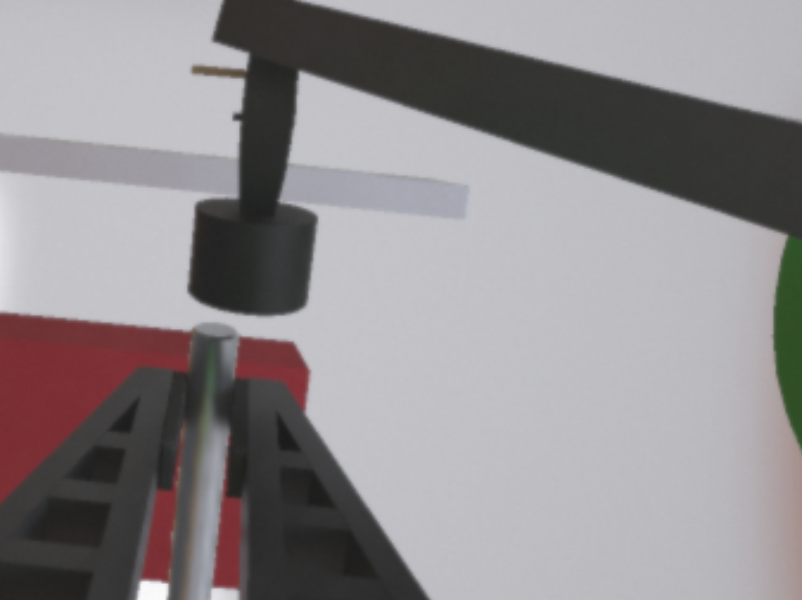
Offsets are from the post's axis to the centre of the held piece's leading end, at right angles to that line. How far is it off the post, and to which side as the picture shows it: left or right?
3.7 mm to the right
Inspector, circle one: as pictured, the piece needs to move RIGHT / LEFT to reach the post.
Left
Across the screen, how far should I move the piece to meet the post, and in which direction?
3.7 mm to the left
